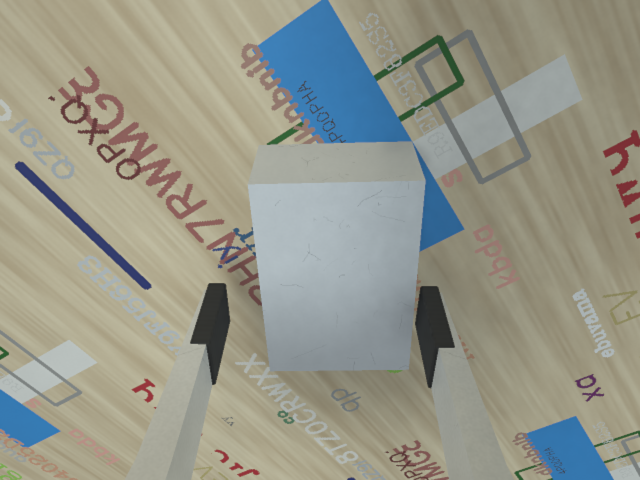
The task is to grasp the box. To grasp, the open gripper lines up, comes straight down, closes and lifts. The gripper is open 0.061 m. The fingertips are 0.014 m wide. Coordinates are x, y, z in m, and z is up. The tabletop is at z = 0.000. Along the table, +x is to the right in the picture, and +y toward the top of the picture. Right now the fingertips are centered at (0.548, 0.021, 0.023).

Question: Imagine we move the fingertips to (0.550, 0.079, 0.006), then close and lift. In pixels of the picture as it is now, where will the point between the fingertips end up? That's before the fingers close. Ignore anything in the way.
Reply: (333, 113)

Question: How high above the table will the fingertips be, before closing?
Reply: 0.006 m

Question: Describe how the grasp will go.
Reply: The fingers miss it, and close on air.

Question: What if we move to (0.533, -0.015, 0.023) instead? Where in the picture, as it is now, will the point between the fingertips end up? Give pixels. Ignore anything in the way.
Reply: (283, 380)

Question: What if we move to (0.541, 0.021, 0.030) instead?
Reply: (302, 318)

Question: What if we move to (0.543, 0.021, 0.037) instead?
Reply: (308, 335)

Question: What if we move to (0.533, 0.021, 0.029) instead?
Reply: (277, 317)
